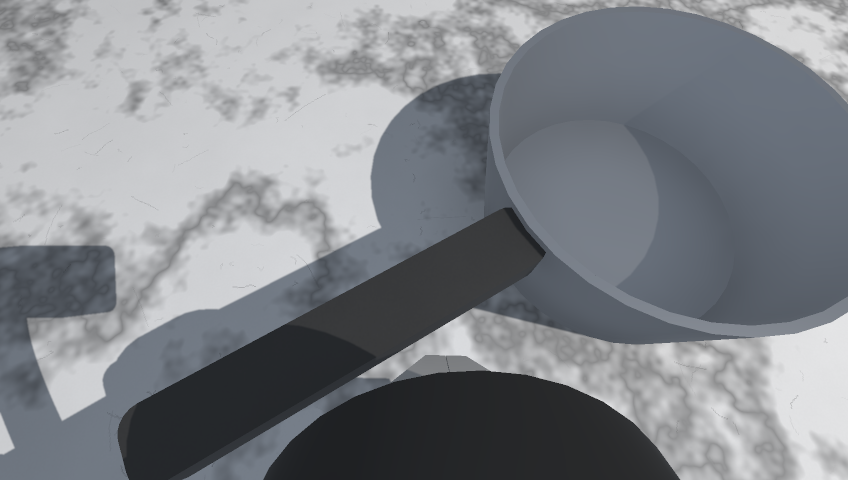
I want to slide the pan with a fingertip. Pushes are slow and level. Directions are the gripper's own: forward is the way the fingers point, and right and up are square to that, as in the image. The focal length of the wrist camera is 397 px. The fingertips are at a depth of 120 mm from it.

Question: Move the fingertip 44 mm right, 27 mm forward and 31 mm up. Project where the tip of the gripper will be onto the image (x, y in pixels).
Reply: [570, 242]

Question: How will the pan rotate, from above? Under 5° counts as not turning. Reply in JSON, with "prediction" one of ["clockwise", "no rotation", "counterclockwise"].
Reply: {"prediction": "no rotation"}
